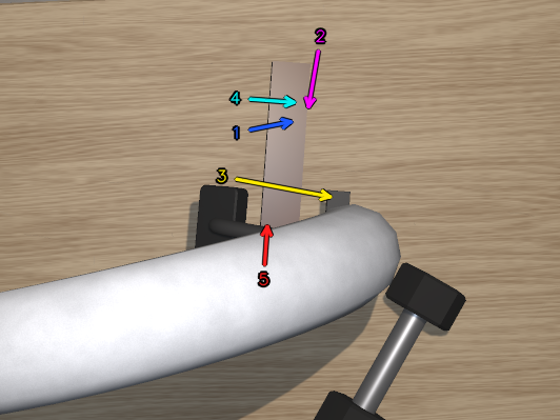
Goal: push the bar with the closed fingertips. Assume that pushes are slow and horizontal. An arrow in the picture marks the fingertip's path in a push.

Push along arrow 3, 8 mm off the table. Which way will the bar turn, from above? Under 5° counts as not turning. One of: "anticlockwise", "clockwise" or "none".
anticlockwise
